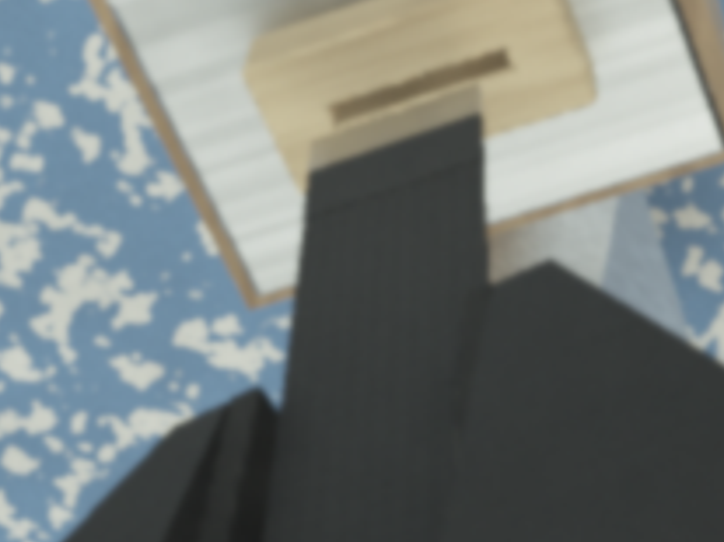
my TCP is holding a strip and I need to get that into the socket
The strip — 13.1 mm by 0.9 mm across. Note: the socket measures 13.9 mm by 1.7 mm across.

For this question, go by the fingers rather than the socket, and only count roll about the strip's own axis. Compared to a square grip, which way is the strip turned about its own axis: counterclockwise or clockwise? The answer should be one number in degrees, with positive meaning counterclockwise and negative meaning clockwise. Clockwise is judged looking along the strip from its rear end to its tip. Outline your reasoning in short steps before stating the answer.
Across its tip, its midline runs from (313, 145) to (480, 87)
Square in the fingers, that would run from (318, 153) to (476, 78)
So it's rolled about 7° clockwise
Answer: -7
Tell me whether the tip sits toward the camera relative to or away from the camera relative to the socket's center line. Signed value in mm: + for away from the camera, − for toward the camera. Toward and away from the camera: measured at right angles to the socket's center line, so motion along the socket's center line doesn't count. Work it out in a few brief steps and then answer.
Tip at (396, 116), socket at (419, 88)
Gap along the axis ≈ 2.3 mm
Pushed straight in, it lands at (398, 101)
Its miss has a component of 15.6 px away from the camera
Scale that way ≈ 11.95 px/mm
Offset = 15.6 / 11.95 = 1.3 mm
Answer: 1.3
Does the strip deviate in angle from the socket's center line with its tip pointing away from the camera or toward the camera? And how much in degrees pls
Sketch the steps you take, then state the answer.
If it were straight, the strip would be seen about 29° from end-on
It's seen about 31° from end-on
Its rear end leans 31 - 29 = 2° away from the camera, so its tip points toward the camera
Answer: Toward, 2 degrees
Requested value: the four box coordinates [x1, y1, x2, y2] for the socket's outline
[328, 49, 512, 125]
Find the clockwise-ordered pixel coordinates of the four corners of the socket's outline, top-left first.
(328, 107), (504, 49), (512, 68), (336, 125)
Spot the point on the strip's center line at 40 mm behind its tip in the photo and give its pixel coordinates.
(380, 518)
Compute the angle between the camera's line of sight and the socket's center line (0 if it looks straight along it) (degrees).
28 degrees
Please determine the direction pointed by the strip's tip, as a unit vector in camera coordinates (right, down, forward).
[-0.04, -0.46, 0.89]
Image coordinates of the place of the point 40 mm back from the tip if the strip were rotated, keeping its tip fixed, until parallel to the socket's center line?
(350, 491)
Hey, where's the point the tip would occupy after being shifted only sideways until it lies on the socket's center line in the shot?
(418, 103)
